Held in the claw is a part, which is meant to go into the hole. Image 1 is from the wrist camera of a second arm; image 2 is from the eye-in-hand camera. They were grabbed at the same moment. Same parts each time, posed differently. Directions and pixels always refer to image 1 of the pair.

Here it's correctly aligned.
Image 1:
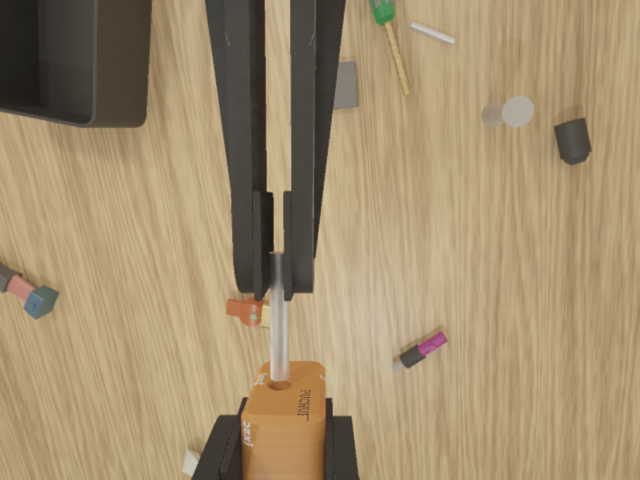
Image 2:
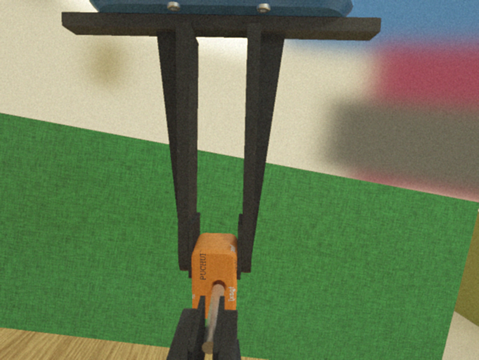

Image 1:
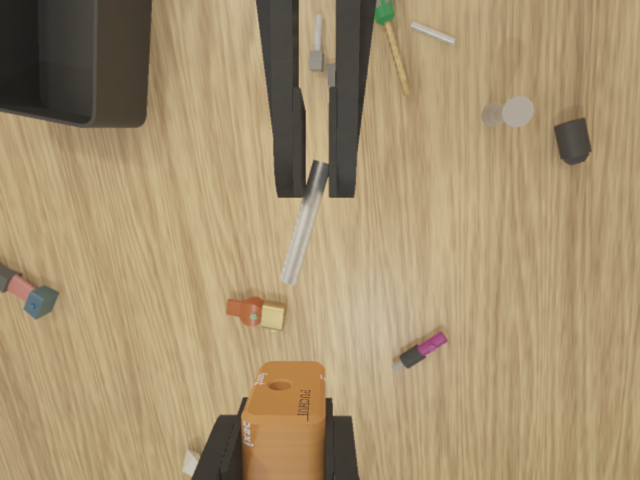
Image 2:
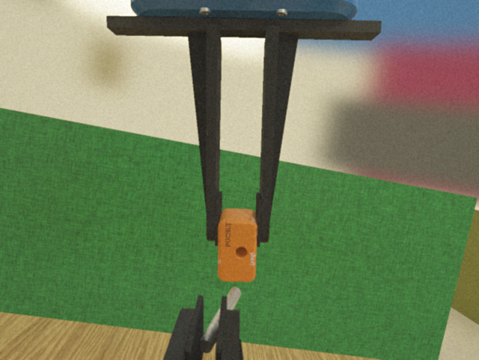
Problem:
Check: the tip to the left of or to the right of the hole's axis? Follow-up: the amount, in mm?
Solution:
right, 2 mm

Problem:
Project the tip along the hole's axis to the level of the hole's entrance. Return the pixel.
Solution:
(289, 375)

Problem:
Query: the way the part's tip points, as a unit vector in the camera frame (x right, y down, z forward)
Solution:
[-0.28, 0.95, 0.12]

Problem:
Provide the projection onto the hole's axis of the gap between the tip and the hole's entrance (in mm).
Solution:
25 mm
